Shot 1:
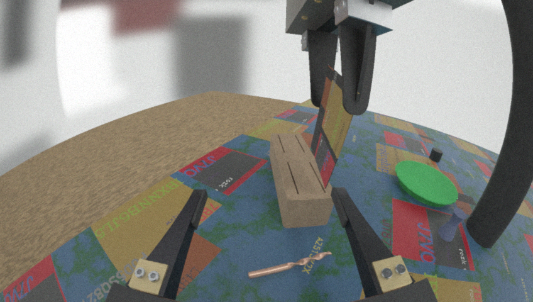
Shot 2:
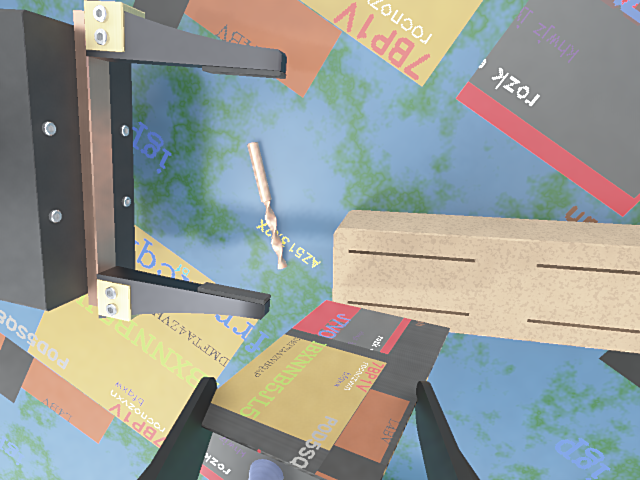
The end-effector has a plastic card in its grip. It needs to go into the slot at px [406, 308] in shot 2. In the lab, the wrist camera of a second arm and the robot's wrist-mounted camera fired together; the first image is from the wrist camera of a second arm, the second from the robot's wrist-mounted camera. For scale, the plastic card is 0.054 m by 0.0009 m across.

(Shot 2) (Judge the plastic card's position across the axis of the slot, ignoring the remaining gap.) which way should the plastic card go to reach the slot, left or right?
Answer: right
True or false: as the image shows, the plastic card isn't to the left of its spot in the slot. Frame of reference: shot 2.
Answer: False
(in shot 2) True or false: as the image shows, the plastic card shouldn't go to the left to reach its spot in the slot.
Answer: True
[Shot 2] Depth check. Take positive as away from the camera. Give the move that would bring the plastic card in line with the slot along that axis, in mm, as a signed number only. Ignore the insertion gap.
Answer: +5
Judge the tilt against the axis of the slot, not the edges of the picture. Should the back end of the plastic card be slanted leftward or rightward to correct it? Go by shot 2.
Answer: It should be slanted rightward.
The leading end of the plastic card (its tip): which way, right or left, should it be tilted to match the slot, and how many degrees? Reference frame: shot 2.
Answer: Left, 14.6°
